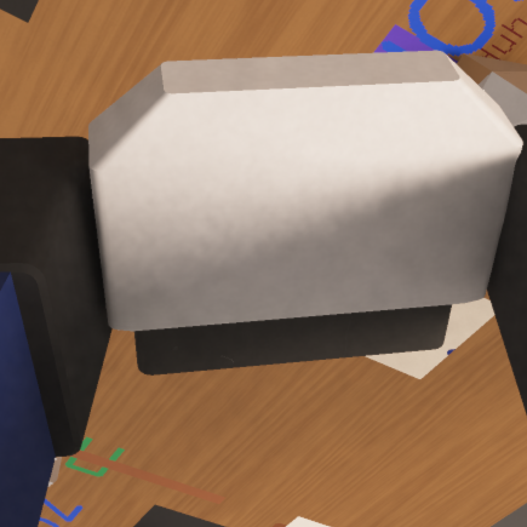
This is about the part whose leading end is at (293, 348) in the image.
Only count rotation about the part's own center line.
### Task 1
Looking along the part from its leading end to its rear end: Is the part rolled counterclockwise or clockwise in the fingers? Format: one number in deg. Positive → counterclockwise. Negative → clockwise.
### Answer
-9

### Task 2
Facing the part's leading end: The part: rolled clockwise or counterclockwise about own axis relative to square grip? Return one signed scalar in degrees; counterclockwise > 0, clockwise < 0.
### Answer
-9
